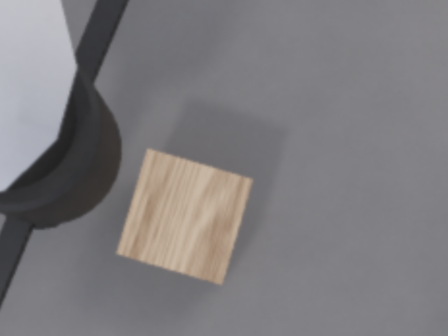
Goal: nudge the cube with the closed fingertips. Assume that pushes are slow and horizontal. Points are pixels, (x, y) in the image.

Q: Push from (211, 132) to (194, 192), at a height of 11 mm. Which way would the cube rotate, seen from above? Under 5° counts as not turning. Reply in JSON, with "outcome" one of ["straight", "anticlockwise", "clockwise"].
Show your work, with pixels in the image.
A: In the image, it goes mostly down.
The center of mass is at (187, 220).
The push's line passes through the center of mass.
Pushing down, through the center of mass, slides it with almost no turn.
Answer: {"outcome": "straight"}
